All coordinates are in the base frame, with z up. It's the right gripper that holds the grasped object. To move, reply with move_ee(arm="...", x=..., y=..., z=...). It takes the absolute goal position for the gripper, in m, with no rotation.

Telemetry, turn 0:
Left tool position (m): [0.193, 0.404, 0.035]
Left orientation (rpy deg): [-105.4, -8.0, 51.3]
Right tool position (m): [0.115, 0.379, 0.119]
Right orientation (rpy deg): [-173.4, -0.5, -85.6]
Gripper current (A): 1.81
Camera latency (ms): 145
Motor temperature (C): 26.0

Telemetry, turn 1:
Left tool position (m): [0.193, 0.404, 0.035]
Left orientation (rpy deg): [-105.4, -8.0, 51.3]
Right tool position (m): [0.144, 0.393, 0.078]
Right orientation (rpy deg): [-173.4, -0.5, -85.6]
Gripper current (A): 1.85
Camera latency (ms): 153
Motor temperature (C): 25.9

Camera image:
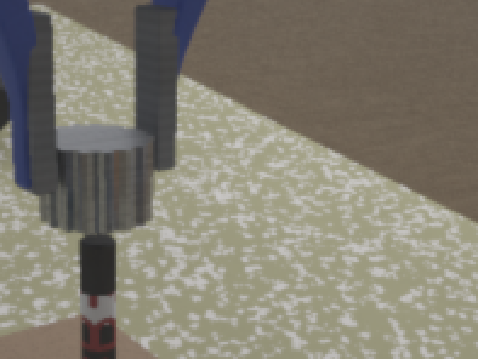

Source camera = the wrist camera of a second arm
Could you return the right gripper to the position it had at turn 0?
move_ee(arm="right", x=0.115, y=0.379, z=0.119)
